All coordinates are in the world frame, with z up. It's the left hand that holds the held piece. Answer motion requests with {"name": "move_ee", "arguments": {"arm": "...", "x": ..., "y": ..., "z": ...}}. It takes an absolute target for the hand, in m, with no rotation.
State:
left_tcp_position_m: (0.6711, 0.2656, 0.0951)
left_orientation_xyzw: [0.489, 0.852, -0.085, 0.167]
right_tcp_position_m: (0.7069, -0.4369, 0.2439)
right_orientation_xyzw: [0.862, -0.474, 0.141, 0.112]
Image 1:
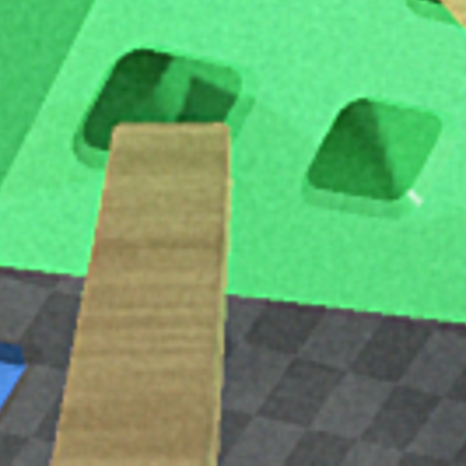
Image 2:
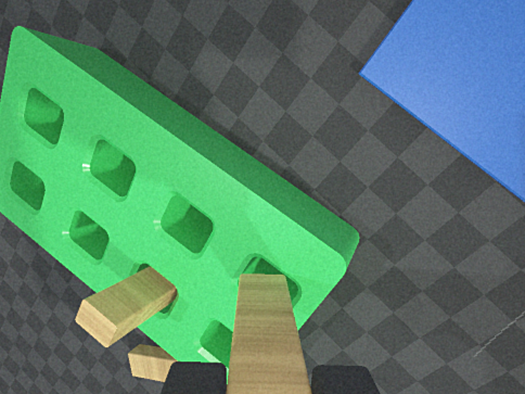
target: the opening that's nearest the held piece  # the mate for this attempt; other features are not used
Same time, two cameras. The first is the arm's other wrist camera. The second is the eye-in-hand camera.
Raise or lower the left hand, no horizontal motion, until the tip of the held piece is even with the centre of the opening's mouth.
{"name": "move_ee", "arguments": {"arm": "left", "x": 0.6711, "y": 0.2656, "z": 0.0898}}
